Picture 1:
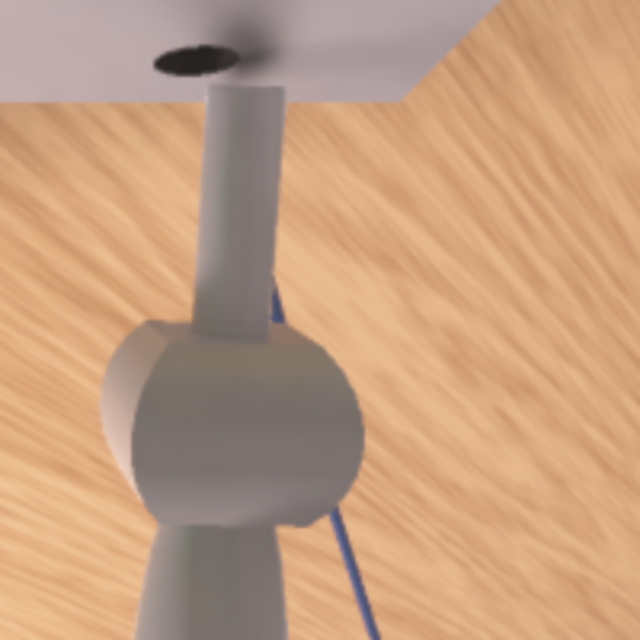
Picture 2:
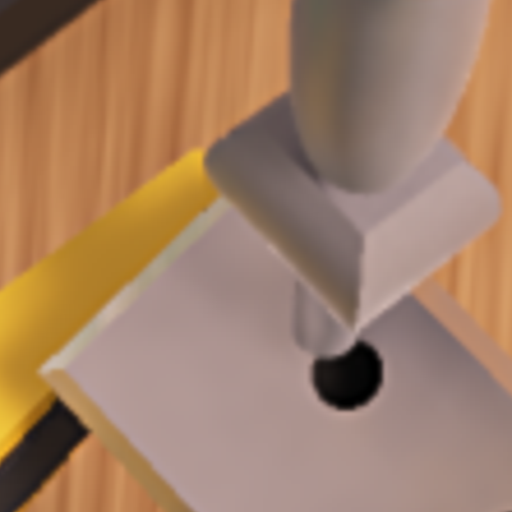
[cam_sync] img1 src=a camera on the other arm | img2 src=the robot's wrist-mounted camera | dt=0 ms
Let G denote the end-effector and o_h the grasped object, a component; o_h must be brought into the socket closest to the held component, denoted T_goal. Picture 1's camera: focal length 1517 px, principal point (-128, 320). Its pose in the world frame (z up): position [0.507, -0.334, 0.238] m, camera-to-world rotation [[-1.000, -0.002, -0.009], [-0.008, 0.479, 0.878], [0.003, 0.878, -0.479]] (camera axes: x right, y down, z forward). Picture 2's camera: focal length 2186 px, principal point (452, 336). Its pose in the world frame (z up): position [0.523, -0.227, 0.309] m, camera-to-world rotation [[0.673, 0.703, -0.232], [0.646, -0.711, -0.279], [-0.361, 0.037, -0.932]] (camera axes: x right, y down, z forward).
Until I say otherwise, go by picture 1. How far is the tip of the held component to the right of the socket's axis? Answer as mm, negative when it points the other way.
2.5
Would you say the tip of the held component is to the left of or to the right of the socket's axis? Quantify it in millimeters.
2.5 mm right
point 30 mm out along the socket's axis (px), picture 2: (219, 274)
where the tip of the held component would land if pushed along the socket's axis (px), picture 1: (245, 68)
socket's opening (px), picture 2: (347, 373)
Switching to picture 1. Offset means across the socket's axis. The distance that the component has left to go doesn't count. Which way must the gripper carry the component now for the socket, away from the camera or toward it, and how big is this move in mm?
Toward the camera, 1.6 mm.
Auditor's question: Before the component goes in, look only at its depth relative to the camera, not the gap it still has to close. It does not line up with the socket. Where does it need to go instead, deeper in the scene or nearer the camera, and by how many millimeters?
Nearer the camera, 1.6 mm
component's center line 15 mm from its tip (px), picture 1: (228, 361)
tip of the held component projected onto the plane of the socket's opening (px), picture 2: (327, 329)
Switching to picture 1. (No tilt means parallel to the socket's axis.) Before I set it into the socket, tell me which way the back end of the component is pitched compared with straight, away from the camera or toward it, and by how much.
Away from the camera by 21°
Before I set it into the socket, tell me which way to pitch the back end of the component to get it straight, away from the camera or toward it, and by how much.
Toward the camera by 21°
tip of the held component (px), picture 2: (324, 326)
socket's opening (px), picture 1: (196, 61)
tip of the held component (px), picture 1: (246, 85)
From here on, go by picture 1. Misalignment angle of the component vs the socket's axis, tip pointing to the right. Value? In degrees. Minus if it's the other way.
6
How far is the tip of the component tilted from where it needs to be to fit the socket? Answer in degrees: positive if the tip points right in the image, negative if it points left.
+6°
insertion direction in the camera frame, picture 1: [0.00, -0.98, 0.20]
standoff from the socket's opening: 1.0 mm
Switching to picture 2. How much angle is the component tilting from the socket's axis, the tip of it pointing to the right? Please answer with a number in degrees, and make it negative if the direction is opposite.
-16
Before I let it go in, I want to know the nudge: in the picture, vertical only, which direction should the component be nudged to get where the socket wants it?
Down
